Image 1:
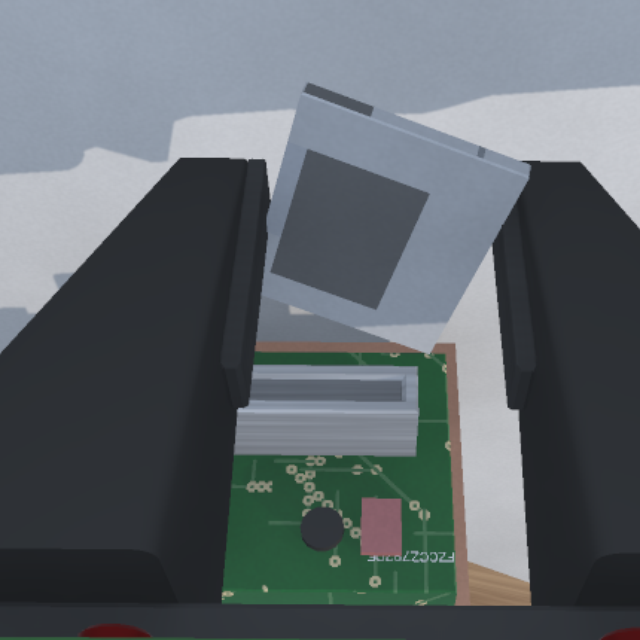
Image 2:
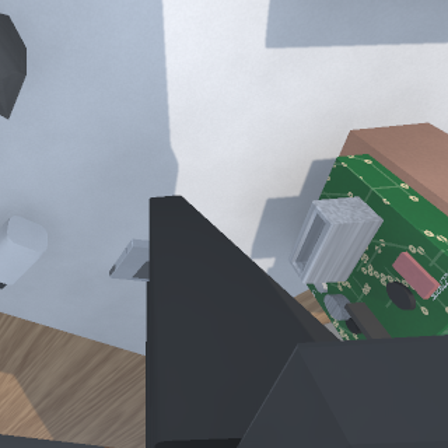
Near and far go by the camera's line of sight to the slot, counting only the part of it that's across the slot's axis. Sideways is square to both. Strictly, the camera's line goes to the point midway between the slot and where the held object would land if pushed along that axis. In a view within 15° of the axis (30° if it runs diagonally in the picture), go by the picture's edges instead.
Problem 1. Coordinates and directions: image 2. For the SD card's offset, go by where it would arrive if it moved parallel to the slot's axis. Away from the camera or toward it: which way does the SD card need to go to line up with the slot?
away
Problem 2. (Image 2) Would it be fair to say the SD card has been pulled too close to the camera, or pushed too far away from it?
pulled
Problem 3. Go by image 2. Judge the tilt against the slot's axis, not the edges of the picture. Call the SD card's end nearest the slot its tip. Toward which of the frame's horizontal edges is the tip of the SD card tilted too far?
Toward the bottom edge
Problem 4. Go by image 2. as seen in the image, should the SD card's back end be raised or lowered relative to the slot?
it should be lowered.
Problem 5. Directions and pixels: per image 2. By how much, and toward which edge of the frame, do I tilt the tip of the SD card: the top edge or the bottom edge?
8° toward the top edge
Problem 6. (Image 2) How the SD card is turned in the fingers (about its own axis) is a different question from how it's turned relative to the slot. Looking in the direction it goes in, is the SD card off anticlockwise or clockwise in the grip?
clockwise
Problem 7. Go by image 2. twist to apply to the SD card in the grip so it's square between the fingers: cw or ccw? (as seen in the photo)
ccw
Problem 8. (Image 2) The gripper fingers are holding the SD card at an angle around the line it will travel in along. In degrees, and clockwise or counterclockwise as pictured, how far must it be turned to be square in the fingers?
12 degrees, counterclockwise
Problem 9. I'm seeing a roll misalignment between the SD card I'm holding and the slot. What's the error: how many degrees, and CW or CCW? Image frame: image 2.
12° CW
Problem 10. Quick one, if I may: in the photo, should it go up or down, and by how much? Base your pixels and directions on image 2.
Up, 5.5 mm
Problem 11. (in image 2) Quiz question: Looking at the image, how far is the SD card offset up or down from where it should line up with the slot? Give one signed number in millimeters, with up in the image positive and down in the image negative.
-5.5 mm
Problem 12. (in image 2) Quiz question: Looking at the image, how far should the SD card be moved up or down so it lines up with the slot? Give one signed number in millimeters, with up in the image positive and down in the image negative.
+5.5 mm
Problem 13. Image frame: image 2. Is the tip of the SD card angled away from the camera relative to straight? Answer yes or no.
yes
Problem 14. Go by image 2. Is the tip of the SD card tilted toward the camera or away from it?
away
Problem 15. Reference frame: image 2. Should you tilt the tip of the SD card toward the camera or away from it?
toward
